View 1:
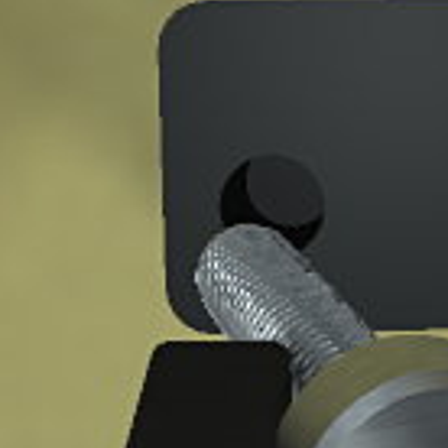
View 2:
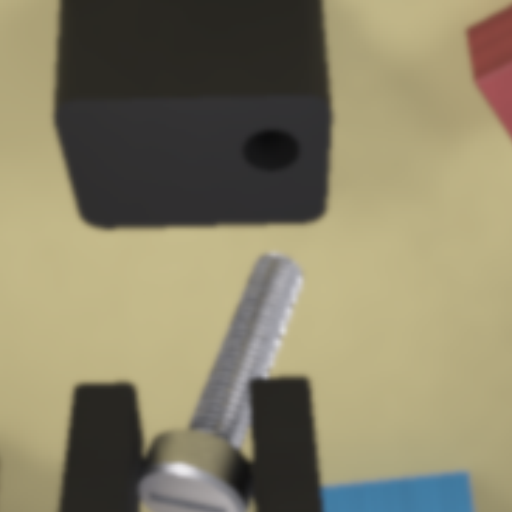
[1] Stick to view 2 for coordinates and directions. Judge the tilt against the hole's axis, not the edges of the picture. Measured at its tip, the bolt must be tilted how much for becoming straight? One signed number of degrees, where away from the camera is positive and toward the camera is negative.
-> -10°
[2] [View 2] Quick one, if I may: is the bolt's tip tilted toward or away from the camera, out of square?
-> Away
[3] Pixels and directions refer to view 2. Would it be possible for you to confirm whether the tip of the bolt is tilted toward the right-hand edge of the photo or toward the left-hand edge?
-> It is tilted toward the right-hand edge.
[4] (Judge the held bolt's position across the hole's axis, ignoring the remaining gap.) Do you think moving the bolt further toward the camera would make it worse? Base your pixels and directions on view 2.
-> Yes
